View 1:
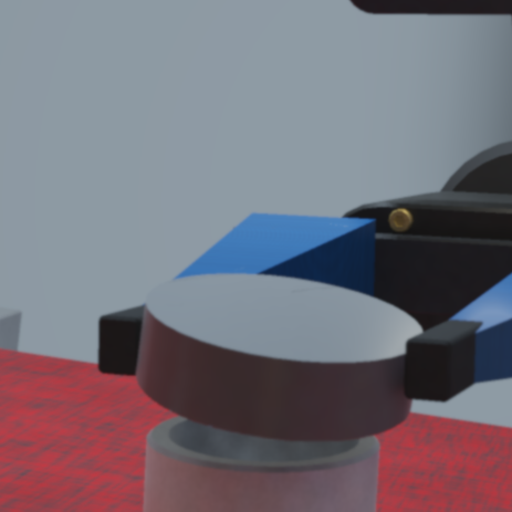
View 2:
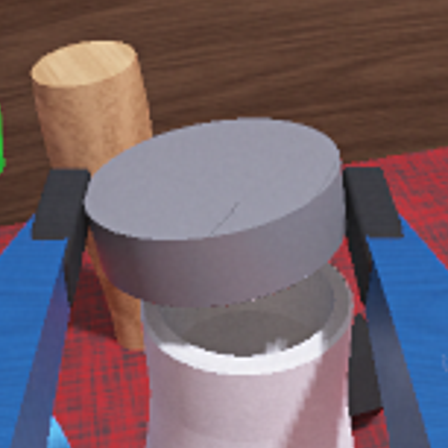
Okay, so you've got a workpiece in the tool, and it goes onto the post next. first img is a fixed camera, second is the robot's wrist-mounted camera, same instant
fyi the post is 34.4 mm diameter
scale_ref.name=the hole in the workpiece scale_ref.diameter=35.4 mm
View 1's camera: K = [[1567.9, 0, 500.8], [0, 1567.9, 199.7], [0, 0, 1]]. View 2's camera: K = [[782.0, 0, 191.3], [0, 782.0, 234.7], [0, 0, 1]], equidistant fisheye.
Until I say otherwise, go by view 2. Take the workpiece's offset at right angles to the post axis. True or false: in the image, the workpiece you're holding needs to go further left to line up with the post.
False
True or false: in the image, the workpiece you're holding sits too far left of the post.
True
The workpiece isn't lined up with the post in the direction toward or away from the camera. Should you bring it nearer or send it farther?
Nearer
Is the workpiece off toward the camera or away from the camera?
away from the camera
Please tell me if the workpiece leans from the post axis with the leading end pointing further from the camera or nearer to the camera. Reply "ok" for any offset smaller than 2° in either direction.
Nearer
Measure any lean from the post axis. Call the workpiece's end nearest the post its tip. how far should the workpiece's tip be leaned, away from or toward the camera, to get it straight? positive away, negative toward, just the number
+4.0°
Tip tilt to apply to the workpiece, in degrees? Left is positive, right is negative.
+7.0°
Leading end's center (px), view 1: [275, 389]
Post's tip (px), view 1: [264, 435]
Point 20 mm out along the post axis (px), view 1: [271, 303]
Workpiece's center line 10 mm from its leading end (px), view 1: [285, 323]
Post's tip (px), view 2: [246, 296]
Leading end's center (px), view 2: [222, 234]
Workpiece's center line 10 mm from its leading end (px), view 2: [211, 178]
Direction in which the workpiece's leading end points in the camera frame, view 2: [0.18, 0.85, 0.49]
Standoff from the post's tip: 9 mm
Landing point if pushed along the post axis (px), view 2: [224, 276]
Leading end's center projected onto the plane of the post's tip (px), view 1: [272, 446]
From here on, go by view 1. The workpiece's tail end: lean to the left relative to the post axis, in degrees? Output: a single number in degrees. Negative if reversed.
-4.9
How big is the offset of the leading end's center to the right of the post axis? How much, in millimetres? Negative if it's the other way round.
1
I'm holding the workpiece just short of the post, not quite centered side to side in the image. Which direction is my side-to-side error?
Rightward.
